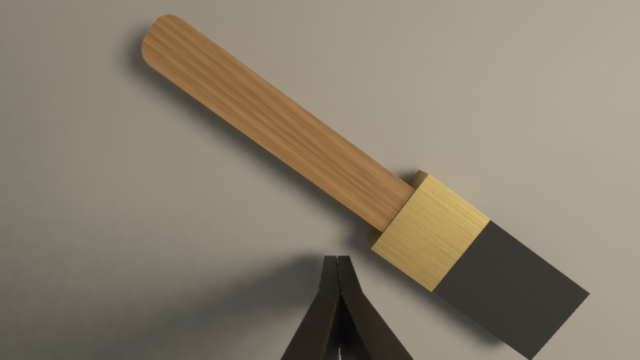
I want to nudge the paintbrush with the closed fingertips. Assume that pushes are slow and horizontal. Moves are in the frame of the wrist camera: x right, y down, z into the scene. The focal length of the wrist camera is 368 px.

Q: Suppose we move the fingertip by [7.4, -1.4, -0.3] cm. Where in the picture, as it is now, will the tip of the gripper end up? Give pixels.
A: [549, 245]

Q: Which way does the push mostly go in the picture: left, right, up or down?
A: right

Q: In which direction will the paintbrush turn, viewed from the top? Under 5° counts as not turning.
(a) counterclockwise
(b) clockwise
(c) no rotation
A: a
